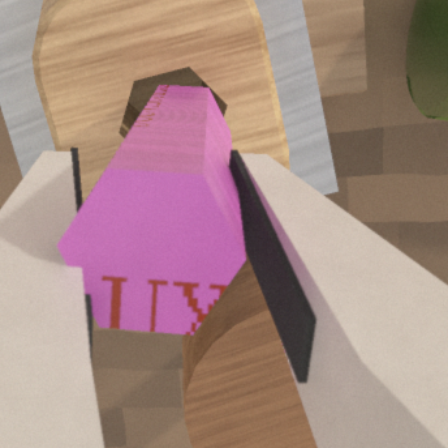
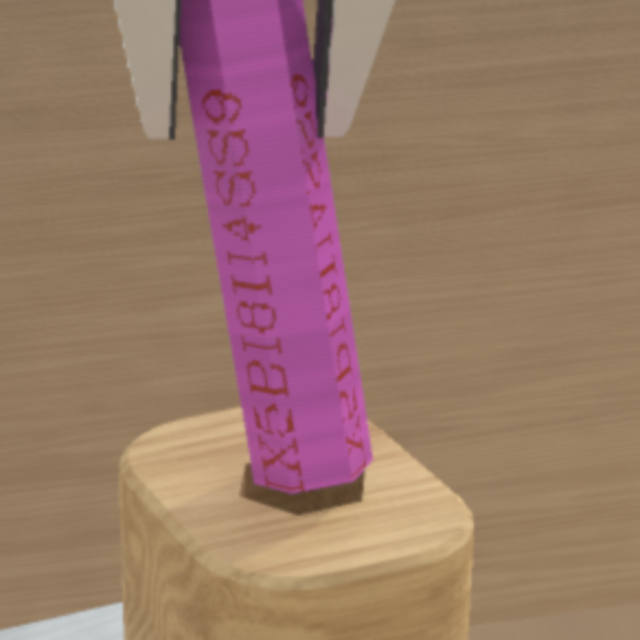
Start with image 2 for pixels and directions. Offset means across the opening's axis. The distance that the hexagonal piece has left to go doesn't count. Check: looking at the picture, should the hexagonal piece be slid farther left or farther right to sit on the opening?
Farther left

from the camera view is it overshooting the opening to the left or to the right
to the right

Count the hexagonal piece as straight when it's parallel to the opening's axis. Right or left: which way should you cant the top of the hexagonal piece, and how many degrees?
Right, 9 degrees

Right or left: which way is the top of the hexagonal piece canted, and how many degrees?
Left, 9 degrees

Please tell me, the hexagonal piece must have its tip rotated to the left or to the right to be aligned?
To the left.

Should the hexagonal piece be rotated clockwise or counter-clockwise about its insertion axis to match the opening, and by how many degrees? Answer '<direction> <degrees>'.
counter-clockwise 17

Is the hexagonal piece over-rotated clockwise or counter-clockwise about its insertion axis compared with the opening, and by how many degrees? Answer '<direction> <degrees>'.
clockwise 17

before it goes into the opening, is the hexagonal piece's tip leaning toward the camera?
yes
